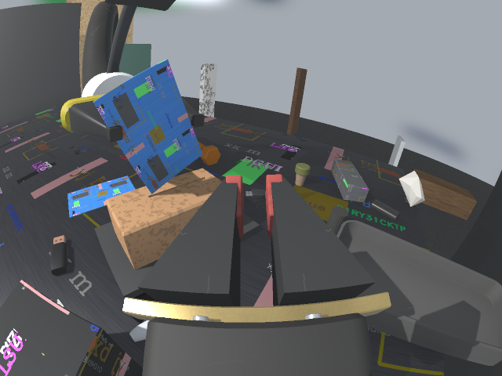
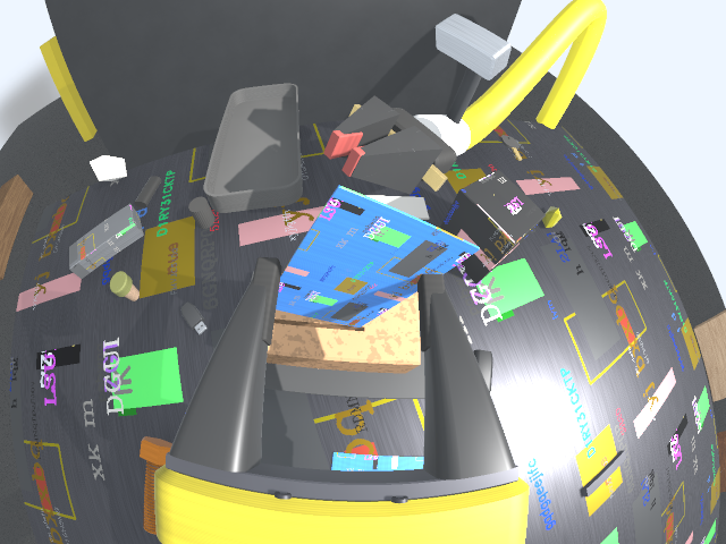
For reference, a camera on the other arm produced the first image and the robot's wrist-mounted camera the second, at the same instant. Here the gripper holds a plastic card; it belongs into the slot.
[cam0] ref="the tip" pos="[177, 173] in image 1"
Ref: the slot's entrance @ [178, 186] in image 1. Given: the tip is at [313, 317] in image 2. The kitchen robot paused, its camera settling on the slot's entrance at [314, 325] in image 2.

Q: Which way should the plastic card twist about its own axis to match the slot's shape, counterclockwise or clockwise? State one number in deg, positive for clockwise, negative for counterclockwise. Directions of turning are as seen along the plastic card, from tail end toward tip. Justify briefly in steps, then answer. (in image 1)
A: Across its tip, its midline runs from [153, 193] to [201, 155]
Matched to the slot, that would run from [152, 192] to [201, 155]
So it's rolled about 1° counterclockwise
Answer: 1

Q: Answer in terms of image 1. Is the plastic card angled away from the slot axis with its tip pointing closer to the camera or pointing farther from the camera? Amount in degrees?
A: farther, 15°

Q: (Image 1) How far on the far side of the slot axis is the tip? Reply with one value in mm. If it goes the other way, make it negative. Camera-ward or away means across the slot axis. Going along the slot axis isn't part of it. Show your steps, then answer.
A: Image 1: tip at [177, 173], slot at [178, 186]
Image 2: tip at [313, 317], slot at [314, 325]
Let g be the gap along the axis, d the offset away from image 1's camera, and s the offset to the right in image 1
s ≈ 0.1 mm
In image 1 it looks 10.8 mm out along the axis: 0.86 g + 0.51 d = 10.8
In image 2 it looks 3.9 mm out along the axis: 0.3 g - 0.72 d + 0.63 s = 3.9
Solving: g = 12.6 mm, d = -0.1 mm
Answer: -0.1
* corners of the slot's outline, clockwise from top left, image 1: [147, 196], [204, 176], [206, 178], [149, 197]
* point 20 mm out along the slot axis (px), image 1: [177, 165]
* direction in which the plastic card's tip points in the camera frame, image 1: [0.15, 0.63, 0.76]
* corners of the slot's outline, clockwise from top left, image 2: [267, 317], [364, 326], [364, 331], [266, 322]
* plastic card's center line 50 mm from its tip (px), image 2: [361, 274]
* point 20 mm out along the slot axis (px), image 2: [313, 313]
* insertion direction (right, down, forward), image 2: [-0.10, 0.48, 0.87]
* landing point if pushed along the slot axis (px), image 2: [314, 324]
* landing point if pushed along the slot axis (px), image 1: [178, 186]
